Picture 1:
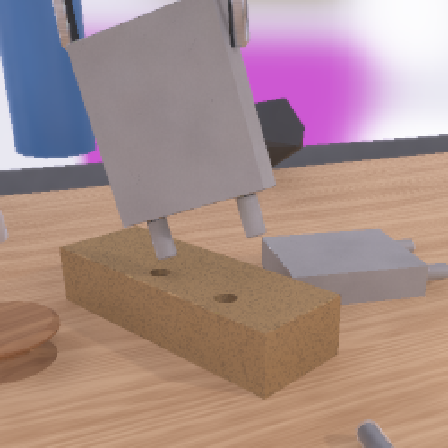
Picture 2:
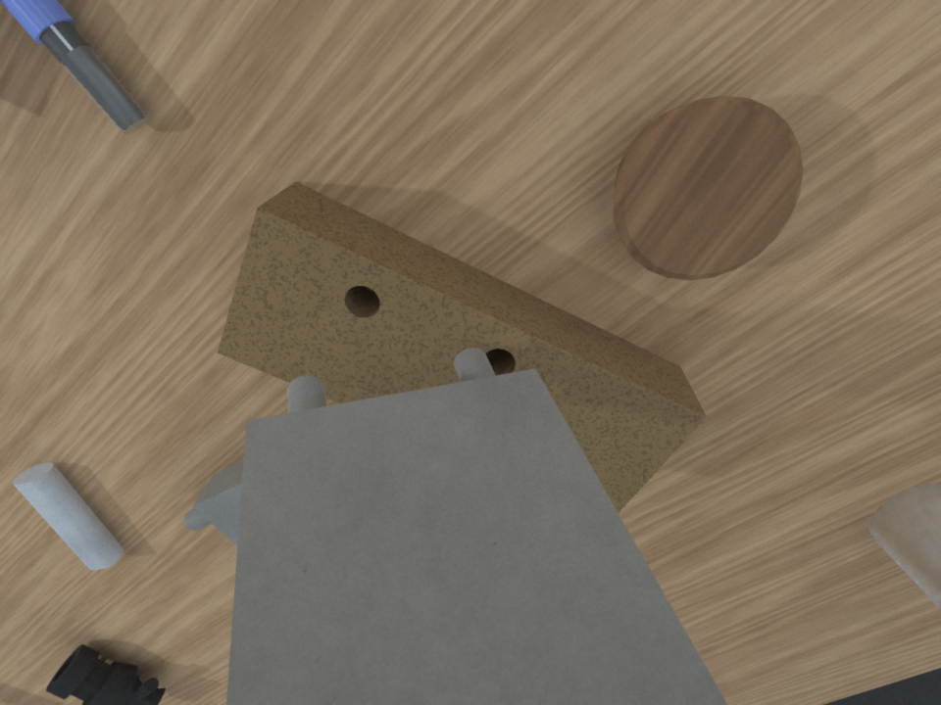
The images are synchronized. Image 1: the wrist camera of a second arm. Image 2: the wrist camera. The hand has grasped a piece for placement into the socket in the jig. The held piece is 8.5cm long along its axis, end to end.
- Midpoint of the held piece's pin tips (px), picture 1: (211, 246)
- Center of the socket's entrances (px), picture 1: (191, 284)
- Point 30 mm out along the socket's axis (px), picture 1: (188, 212)
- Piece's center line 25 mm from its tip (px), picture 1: (192, 184)
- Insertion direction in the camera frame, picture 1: [-0.02, 0.91, 0.42]
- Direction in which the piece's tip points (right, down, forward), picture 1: [0.26, 0.95, 0.20]
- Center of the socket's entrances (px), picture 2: (432, 333)
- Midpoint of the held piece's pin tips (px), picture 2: (390, 373)
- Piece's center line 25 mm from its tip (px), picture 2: (409, 451)
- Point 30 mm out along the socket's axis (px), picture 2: (414, 400)
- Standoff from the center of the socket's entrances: 16.1 mm
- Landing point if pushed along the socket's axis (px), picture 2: (402, 340)
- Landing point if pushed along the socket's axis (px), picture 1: (212, 284)
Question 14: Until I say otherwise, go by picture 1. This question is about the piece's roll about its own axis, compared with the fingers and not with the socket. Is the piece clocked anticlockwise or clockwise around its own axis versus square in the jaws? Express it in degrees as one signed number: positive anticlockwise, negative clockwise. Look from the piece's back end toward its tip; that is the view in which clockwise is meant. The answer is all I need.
-0.9
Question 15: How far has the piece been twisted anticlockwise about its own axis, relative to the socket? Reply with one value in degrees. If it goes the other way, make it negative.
26.5
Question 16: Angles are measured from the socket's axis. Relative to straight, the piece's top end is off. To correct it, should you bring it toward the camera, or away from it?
toward
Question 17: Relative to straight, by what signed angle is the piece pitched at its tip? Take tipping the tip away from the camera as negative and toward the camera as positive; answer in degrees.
+15.0°
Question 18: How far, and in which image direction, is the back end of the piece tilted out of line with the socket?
14.4° to the left
